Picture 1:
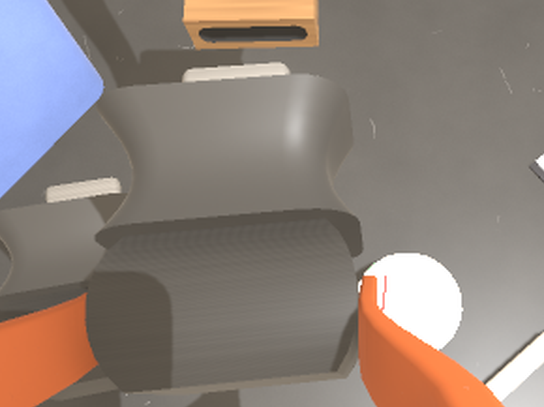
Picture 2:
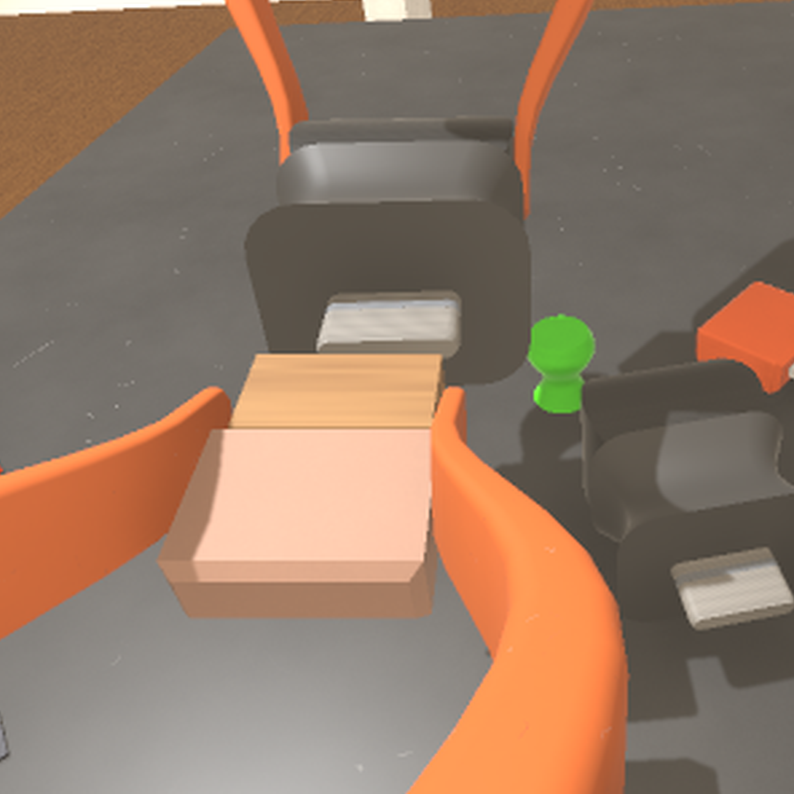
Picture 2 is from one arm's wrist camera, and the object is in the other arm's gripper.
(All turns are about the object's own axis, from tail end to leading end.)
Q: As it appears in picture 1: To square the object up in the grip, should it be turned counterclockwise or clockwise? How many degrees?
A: 0 degrees

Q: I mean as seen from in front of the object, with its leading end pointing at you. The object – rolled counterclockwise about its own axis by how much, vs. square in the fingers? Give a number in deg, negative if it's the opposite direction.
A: 0
